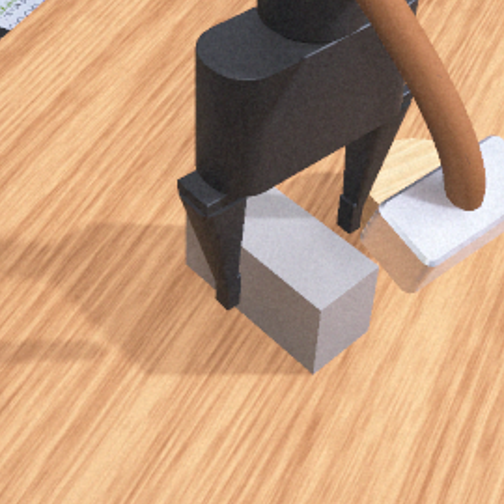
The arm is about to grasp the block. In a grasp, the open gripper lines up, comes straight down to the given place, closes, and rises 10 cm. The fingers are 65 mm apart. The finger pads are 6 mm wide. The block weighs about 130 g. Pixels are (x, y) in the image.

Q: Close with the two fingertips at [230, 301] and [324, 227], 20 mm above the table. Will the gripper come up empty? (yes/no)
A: no
